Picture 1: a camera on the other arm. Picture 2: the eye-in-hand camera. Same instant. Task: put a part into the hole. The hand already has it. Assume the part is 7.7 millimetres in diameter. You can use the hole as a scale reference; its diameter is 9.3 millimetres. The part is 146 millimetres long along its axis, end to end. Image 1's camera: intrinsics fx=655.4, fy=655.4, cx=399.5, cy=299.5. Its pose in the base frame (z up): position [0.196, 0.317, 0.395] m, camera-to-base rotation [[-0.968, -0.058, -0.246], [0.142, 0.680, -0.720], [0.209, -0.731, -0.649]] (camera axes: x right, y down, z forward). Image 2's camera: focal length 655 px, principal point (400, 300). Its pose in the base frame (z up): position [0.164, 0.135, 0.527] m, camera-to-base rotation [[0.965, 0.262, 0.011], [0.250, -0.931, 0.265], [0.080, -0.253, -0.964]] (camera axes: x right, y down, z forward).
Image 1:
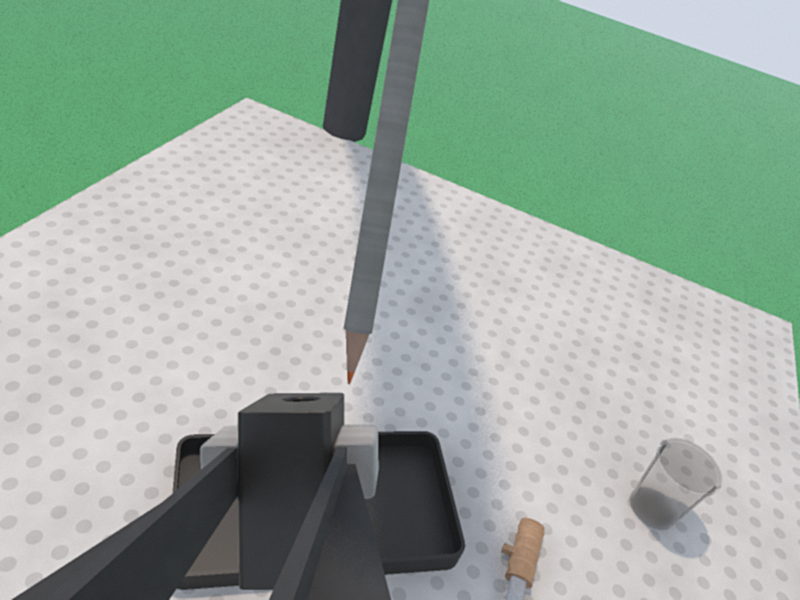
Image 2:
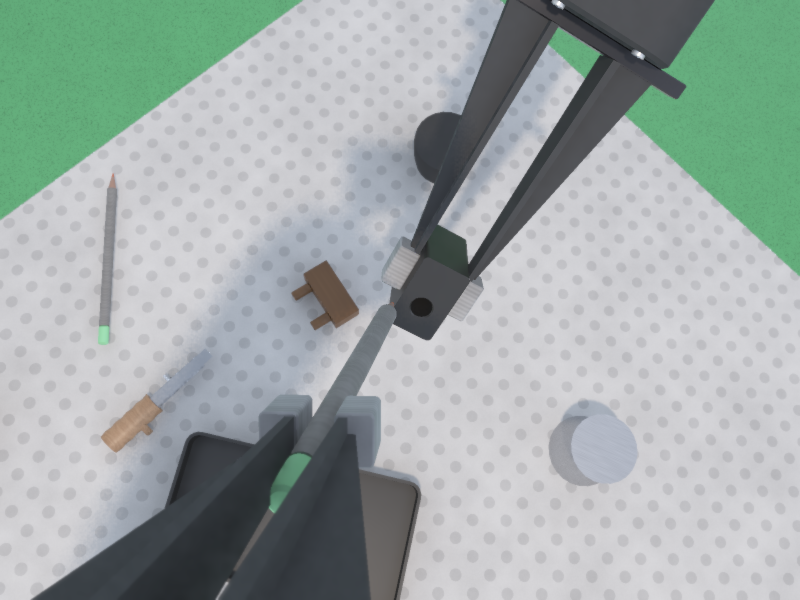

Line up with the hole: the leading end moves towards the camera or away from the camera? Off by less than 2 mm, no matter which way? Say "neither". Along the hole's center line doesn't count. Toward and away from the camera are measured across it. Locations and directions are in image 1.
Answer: neither
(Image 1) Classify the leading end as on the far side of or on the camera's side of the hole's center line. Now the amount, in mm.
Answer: 0.5 mm to the far side
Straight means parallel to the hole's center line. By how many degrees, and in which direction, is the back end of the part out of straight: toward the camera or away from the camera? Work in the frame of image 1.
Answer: 10°, toward the camera
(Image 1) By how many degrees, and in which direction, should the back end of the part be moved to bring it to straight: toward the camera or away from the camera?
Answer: 10°, away from the camera
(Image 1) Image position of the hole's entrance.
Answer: (301, 399)
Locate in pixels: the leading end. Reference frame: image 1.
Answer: (348, 384)
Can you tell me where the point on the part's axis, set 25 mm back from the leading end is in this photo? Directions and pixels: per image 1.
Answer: (364, 291)
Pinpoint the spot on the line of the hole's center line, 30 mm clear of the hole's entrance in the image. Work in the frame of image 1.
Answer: (300, 284)
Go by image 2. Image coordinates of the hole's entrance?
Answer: (421, 308)
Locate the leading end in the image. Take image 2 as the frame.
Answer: (392, 303)
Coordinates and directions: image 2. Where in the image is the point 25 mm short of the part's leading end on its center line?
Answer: (382, 321)
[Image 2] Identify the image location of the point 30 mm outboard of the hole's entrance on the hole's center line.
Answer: (419, 346)
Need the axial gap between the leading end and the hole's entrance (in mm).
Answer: 3.6
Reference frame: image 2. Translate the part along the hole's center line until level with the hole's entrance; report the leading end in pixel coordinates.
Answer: (393, 298)
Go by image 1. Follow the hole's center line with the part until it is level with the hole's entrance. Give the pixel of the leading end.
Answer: (348, 397)
